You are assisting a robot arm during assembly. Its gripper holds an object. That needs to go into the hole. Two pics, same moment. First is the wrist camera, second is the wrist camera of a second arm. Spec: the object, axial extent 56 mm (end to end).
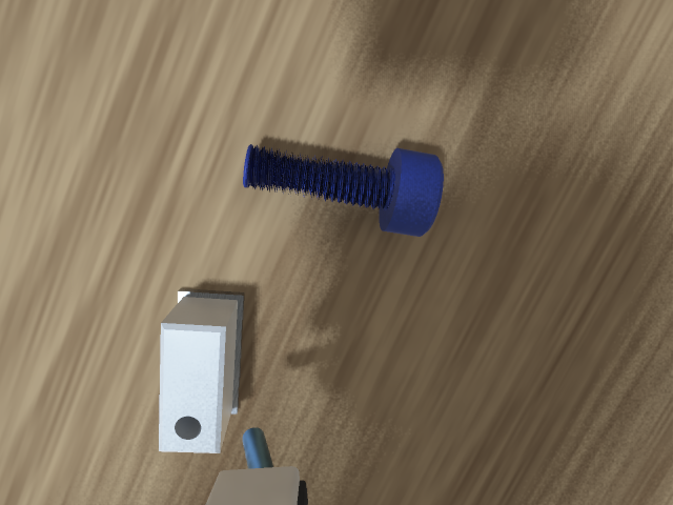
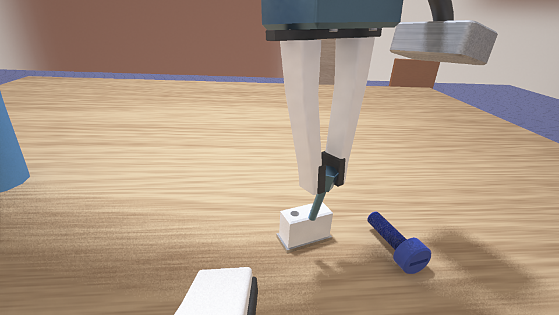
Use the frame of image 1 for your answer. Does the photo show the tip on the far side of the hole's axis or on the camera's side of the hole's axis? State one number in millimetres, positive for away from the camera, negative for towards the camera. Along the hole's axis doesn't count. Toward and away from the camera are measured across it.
-9

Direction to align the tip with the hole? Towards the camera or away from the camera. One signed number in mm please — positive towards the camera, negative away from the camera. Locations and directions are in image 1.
-9

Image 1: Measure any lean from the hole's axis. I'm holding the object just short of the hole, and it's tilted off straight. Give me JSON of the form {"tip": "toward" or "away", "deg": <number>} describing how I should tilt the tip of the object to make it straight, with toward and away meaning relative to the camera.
{"tip": "toward", "deg": 5.3}

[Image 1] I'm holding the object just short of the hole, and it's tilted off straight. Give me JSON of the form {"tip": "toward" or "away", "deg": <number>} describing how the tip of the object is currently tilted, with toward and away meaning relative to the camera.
{"tip": "away", "deg": 5.3}

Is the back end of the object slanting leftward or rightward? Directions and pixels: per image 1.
It slants rightward.
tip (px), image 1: [253, 437]
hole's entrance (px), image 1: [187, 428]
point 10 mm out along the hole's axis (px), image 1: [180, 445]
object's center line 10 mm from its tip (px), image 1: [257, 455]
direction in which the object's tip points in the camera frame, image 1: [-0.31, -0.17, 0.94]
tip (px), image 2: [312, 217]
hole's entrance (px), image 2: [294, 213]
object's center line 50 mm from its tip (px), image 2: [327, 176]
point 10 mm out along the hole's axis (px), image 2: [295, 205]
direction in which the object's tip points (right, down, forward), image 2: [-0.18, 0.78, 0.60]
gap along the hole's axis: 11 mm
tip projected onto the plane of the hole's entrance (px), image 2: [310, 227]
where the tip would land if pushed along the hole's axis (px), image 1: [256, 419]

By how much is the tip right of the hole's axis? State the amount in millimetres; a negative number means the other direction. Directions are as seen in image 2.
16

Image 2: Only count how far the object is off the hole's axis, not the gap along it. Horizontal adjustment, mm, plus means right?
-16 mm
